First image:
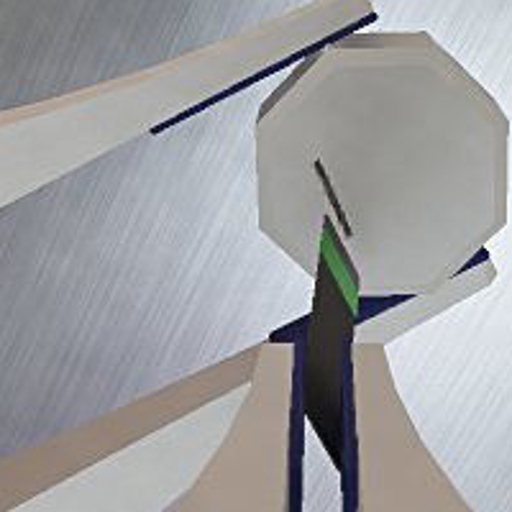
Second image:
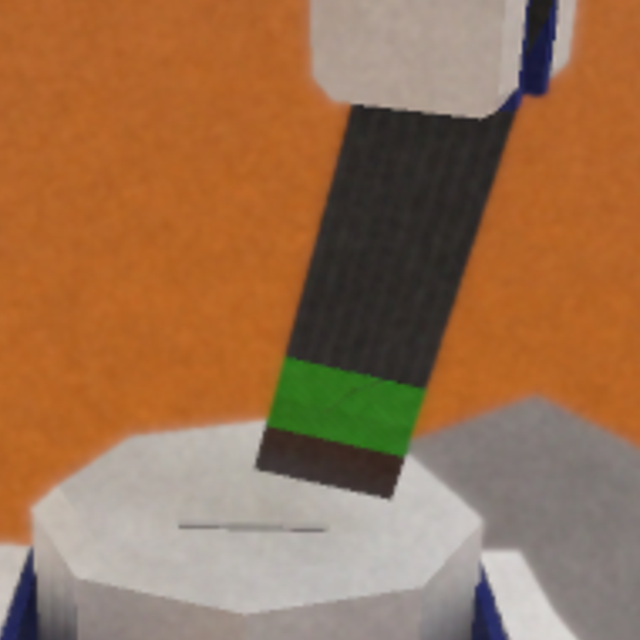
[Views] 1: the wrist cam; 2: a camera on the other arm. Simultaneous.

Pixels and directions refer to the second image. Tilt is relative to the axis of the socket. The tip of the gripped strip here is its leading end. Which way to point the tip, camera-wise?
Toward the camera.
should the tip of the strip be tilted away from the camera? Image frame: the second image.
no
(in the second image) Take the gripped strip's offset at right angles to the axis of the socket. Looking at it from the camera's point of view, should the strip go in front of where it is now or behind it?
behind
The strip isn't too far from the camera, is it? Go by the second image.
No, it isn't.
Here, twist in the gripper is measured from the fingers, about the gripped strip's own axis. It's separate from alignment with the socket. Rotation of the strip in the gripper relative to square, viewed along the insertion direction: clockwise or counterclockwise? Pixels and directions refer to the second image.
Counterclockwise
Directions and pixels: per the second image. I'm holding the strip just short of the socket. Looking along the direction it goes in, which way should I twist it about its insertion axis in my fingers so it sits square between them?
Clockwise
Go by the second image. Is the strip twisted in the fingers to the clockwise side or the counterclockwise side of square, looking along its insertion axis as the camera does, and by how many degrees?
the counterclockwise side, 25 degrees
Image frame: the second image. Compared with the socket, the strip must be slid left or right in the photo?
Left
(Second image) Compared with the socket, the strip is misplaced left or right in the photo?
Right
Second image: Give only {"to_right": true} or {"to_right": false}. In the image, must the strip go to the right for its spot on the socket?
{"to_right": false}
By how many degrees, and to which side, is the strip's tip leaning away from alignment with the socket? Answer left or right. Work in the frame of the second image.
12 degrees, left
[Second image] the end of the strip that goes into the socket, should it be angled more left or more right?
right
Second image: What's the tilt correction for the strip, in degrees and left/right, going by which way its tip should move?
12° right
